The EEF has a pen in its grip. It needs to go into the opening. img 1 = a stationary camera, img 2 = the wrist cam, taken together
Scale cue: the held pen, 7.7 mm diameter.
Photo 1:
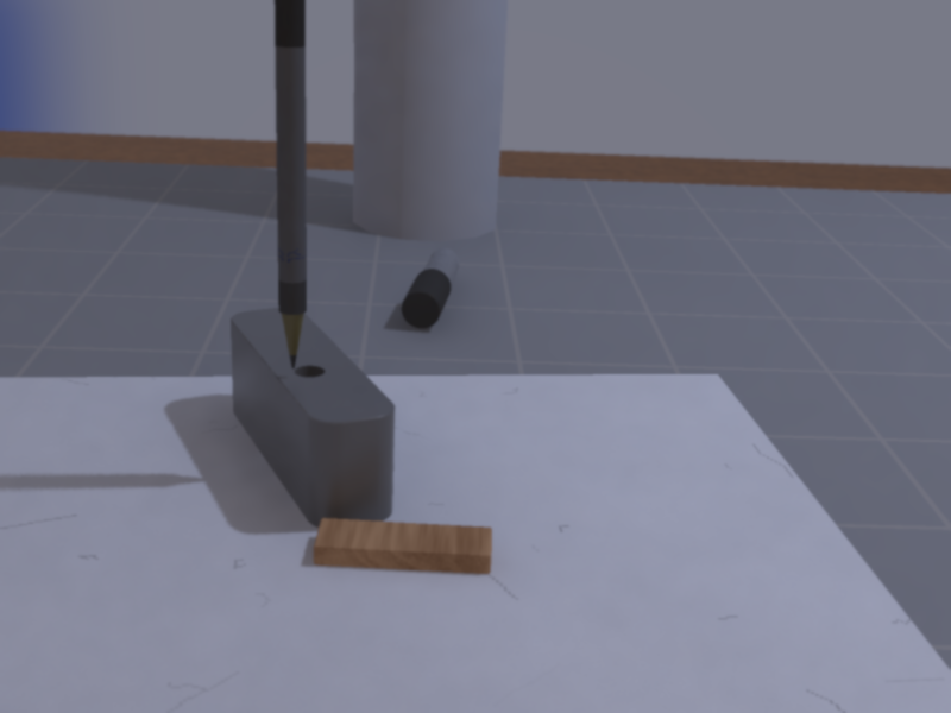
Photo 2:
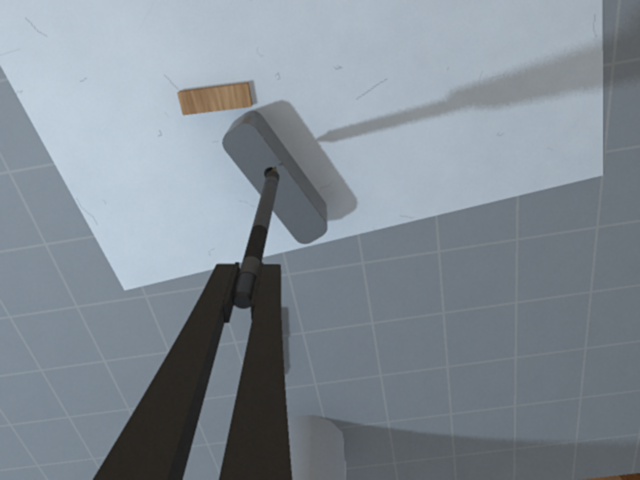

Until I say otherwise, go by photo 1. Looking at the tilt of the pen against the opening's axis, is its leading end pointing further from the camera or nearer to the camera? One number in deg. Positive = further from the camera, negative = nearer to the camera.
0

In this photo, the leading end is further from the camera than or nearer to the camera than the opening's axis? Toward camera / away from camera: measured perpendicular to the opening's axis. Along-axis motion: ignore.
Nearer

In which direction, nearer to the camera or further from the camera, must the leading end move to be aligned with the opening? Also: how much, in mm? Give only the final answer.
Further, 4.3 mm
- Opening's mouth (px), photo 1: [309, 371]
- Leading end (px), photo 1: [293, 368]
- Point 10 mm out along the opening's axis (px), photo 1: [309, 338]
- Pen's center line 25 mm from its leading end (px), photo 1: [292, 283]
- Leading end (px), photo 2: [275, 167]
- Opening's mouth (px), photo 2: [270, 173]
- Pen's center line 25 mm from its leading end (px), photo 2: [271, 181]
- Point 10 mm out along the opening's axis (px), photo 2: [269, 179]
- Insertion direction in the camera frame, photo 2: [0.00, -0.47, 0.88]
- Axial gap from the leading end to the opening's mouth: 2.8 mm
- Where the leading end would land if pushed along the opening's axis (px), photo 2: [275, 165]
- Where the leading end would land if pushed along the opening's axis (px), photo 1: [293, 377]

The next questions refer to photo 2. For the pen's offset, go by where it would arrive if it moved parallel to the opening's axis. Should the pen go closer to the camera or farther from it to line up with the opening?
Farther
